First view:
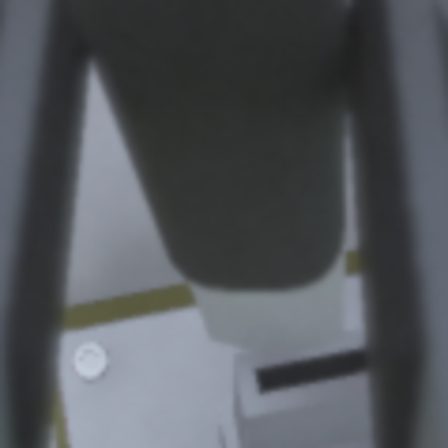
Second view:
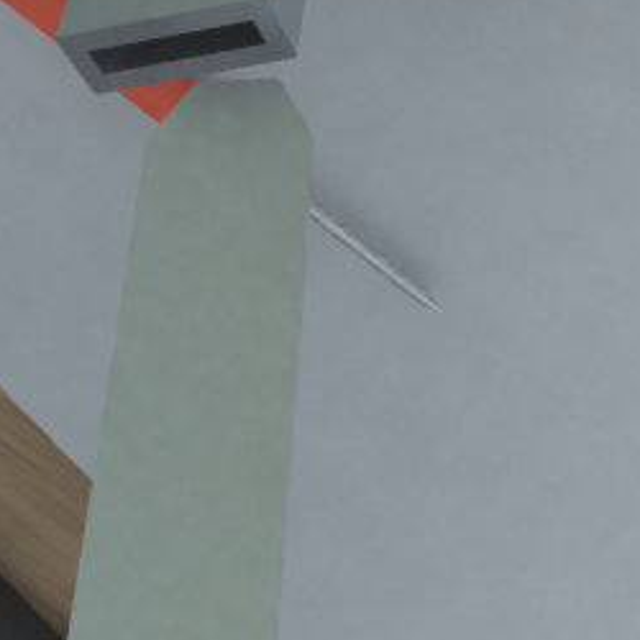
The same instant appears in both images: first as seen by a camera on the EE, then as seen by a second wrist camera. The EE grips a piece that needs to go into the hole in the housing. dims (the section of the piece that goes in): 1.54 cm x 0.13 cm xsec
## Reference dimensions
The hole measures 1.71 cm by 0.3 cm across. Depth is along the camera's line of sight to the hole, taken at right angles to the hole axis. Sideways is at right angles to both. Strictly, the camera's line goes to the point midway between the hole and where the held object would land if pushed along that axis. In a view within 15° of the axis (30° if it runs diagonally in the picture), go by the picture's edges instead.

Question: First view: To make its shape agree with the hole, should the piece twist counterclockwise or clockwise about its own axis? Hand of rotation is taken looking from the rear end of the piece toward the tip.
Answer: counterclockwise
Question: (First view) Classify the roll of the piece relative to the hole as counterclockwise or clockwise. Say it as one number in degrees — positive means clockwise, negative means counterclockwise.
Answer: +12
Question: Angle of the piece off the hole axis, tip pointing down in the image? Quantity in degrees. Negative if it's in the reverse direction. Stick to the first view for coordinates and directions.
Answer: -1
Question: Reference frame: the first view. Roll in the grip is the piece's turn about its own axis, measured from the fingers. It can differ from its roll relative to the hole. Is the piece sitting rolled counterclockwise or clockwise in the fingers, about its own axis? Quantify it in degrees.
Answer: 0°
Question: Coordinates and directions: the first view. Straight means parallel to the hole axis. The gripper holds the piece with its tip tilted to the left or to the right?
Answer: The tip is tilted to the right.
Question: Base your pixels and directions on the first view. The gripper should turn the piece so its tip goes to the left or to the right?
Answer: So the tip goes to the left.
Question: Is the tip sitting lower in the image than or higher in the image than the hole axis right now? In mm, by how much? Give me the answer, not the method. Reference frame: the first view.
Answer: 1.8 mm higher
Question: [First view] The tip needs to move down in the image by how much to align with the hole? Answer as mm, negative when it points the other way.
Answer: +1.8
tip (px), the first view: (278, 347)
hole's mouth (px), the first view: (326, 367)
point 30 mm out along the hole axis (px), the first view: (339, 314)
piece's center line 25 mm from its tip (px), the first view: (271, 304)
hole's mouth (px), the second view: (176, 47)
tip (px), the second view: (238, 82)
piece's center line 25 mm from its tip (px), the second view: (214, 282)
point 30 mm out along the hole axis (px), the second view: (123, 291)
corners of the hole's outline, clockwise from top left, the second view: (87, 51), (253, 19), (266, 43), (103, 74)
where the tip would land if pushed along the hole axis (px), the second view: (242, 60)
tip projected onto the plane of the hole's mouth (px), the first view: (278, 351)
